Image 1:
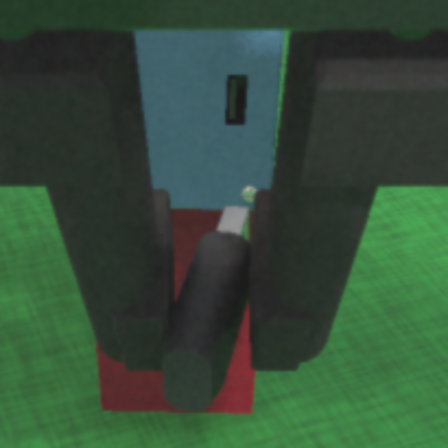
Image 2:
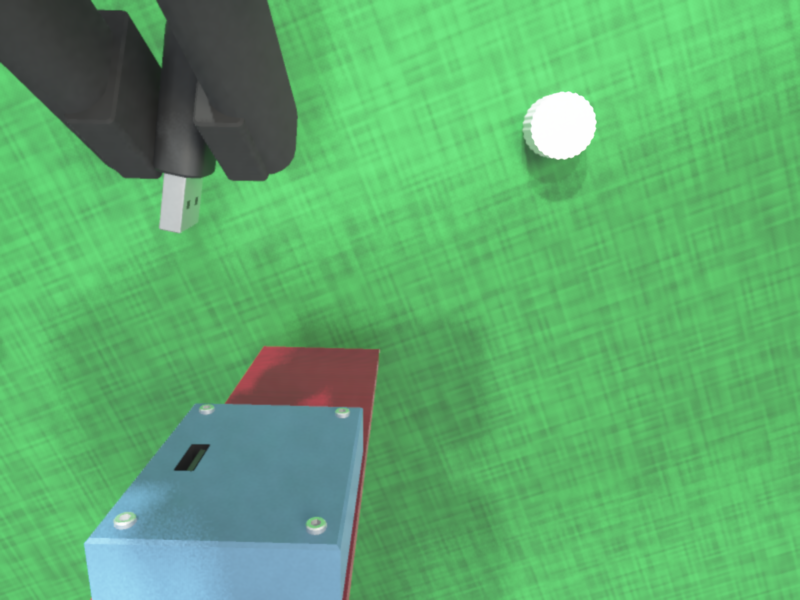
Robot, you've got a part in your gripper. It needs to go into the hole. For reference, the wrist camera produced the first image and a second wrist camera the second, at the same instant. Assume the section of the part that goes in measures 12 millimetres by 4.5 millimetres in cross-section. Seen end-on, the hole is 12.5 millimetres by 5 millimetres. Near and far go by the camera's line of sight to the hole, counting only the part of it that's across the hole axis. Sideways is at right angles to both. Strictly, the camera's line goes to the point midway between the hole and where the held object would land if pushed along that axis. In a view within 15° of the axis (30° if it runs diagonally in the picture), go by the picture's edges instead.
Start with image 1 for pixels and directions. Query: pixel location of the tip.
[236, 234]
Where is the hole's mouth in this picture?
[236, 100]
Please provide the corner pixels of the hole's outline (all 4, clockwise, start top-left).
[226, 74], [248, 75], [245, 125], [224, 125]
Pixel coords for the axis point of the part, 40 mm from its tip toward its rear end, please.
[194, 360]
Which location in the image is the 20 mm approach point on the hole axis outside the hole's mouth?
[238, 141]
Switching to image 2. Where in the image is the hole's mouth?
[192, 456]
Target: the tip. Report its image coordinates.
[179, 226]
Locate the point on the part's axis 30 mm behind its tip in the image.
[194, 83]
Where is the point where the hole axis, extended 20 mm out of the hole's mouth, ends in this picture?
[186, 380]
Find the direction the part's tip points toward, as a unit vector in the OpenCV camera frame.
[-0.21, 0.93, 0.30]
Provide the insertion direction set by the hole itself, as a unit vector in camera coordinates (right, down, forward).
[-0.02, 0.96, 0.27]
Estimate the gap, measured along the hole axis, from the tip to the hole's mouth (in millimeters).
56.3 mm
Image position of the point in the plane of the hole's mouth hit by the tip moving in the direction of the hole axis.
[197, 455]
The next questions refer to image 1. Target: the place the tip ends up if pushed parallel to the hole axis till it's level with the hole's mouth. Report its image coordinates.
[232, 102]
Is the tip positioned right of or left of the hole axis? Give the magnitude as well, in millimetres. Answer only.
Left, 1.1 mm
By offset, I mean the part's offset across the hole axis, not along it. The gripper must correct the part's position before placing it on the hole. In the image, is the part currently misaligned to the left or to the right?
To the left
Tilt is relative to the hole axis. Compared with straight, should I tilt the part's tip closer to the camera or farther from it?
Closer to the camera.
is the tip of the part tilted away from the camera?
yes
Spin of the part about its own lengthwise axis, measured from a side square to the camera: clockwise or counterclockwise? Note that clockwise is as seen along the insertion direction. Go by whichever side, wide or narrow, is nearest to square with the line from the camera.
Counterclockwise
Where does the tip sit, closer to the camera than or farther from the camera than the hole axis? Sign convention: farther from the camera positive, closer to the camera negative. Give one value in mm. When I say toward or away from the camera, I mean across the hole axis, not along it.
0.4
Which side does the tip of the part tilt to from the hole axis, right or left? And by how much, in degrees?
Right, 11 degrees
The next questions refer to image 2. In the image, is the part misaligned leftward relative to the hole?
No
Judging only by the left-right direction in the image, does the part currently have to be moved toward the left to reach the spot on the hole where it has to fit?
Yes
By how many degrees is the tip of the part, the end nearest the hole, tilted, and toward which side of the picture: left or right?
9° to the left
